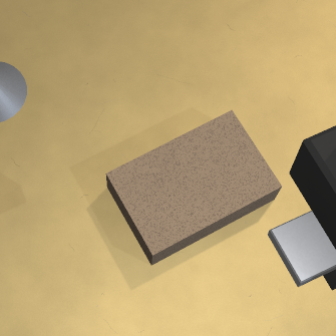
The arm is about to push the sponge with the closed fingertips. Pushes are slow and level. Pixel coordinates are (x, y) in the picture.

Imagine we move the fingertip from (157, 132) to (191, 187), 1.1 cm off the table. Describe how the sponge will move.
It slides along with almost no turn.
